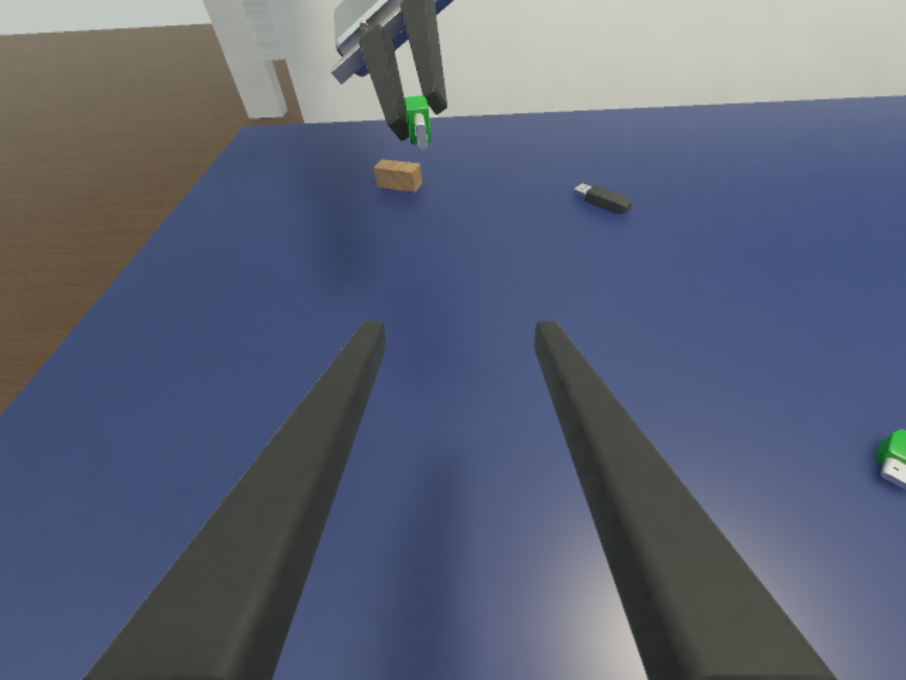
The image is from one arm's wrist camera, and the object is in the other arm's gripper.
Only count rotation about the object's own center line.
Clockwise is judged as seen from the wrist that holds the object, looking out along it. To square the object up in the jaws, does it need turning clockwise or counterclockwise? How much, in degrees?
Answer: Clockwise, 31 degrees
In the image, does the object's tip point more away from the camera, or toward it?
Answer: Toward
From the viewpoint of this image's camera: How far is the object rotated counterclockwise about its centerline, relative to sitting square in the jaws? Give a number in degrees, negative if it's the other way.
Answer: -31
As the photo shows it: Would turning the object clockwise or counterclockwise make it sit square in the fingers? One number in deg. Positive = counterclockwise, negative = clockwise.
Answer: +31
